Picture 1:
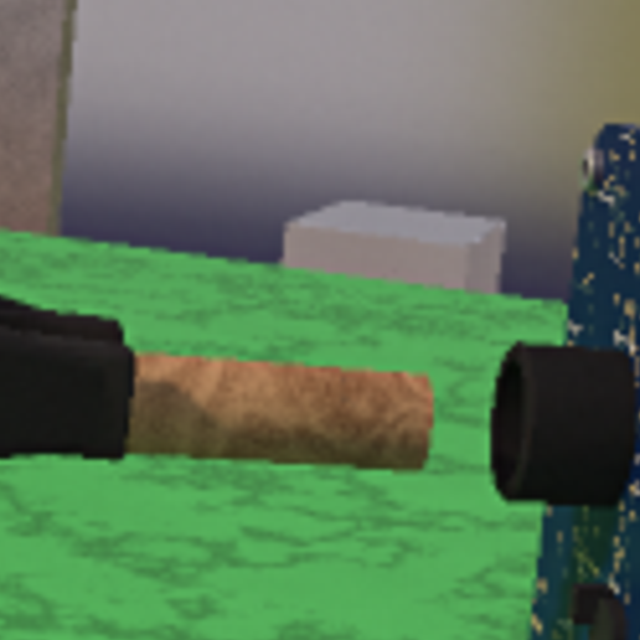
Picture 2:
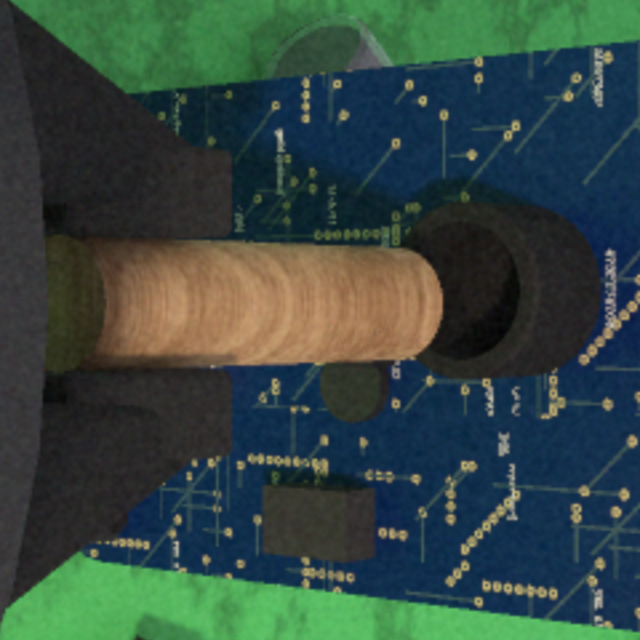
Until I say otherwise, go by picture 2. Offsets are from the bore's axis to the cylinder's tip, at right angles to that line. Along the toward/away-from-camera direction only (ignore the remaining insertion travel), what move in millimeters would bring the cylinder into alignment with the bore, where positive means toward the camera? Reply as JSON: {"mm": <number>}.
{"mm": 0.6}
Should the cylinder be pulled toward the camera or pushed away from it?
pulled
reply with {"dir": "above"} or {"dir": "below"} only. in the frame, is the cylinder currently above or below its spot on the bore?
{"dir": "below"}
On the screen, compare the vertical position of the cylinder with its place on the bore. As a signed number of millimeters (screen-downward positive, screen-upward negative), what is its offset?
+1.2 mm
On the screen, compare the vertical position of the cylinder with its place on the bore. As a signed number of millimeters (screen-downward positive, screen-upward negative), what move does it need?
-1.2 mm
